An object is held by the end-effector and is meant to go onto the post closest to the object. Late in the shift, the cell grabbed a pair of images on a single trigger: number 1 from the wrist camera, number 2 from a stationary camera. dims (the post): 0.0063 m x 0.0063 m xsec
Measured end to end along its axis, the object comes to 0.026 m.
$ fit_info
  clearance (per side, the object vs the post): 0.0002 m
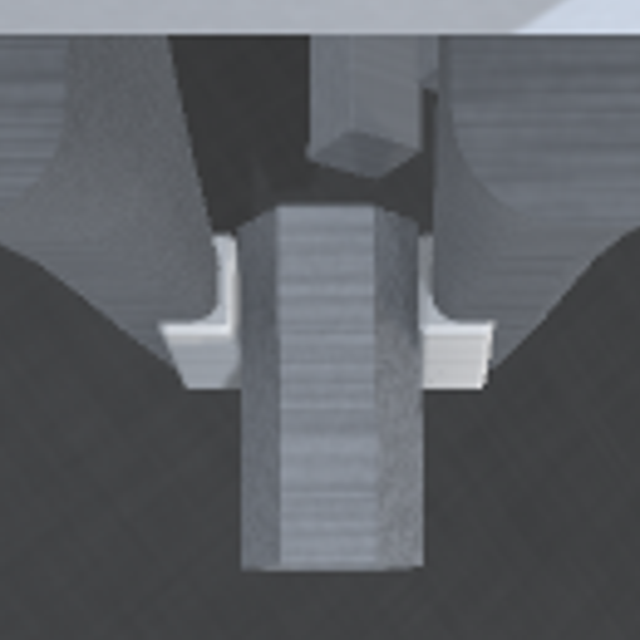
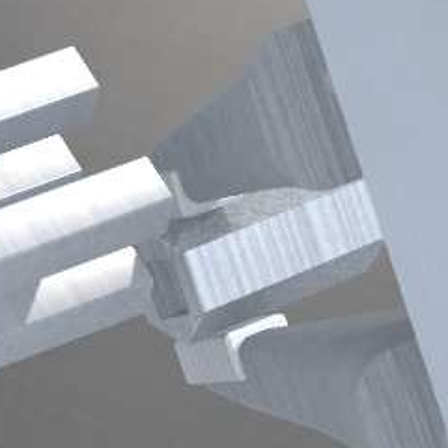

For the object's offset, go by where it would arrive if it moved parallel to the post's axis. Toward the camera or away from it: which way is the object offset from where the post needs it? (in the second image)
Away
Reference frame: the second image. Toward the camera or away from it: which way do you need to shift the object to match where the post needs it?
Toward
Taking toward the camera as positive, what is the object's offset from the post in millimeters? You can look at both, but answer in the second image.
-3 mm
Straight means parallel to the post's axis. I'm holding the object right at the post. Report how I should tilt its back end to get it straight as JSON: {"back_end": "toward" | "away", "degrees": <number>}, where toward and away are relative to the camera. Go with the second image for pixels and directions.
{"back_end": "toward", "degrees": 8}
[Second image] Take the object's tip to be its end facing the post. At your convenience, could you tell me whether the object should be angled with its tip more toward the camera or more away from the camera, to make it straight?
Away
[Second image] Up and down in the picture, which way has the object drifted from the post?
Down
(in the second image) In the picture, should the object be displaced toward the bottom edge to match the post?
No
